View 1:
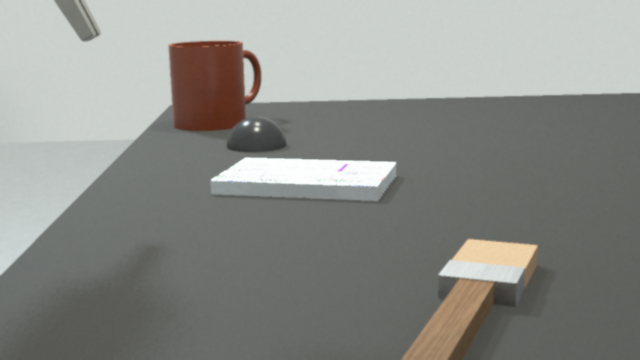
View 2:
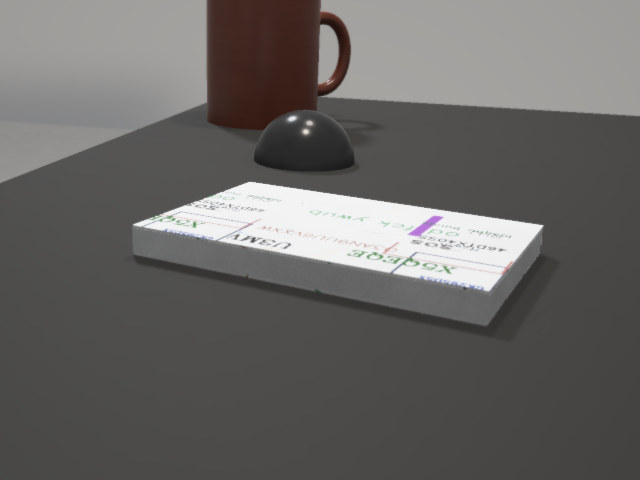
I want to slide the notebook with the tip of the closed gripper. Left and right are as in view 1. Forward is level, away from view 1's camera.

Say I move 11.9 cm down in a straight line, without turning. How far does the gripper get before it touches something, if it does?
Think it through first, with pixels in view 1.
Path of the gripper's tip: (92, 38) to (104, 192)
Height above the table: 12.6 cm to 0.7 cm
Nothing is in the way.
Answer: All the way
